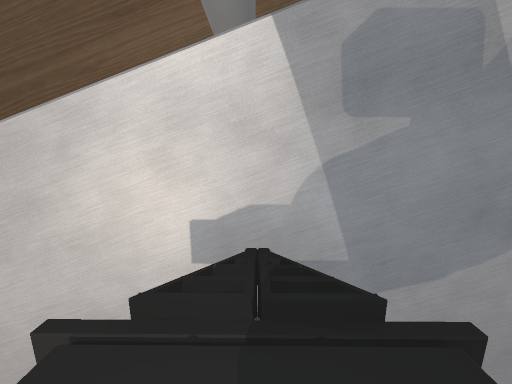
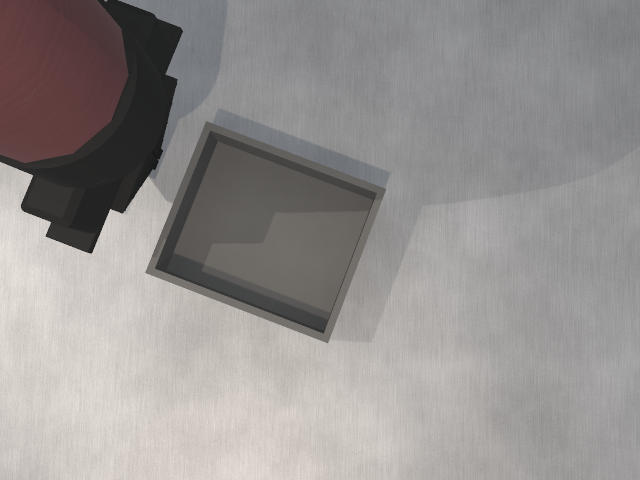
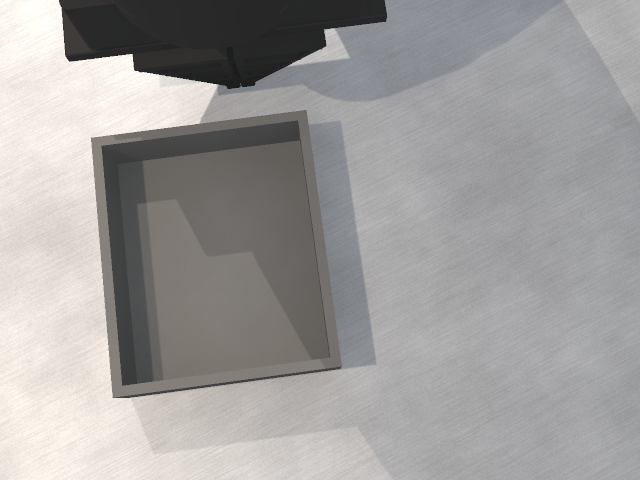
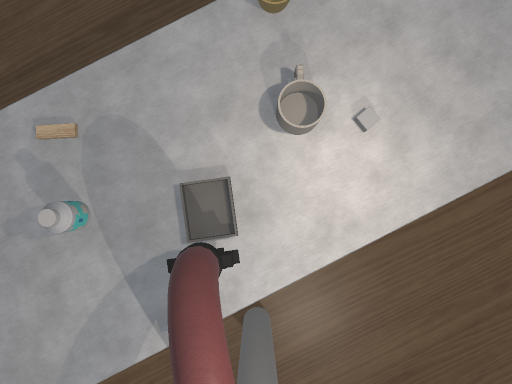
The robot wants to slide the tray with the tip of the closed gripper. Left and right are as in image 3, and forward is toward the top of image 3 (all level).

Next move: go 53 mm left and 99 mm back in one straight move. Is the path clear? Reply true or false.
false
